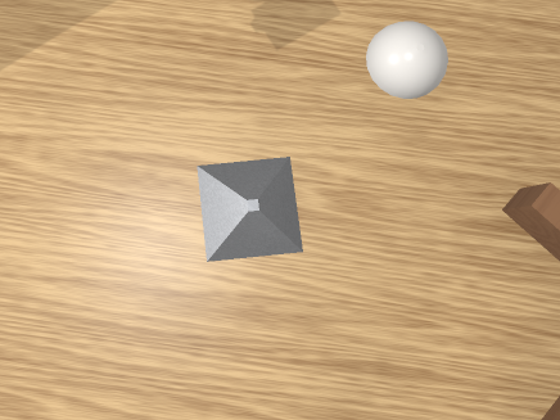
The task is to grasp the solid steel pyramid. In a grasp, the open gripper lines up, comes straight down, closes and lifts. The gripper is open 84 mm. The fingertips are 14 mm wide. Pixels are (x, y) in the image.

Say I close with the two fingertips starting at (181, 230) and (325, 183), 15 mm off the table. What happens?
It slips out of the fingers as they lift.
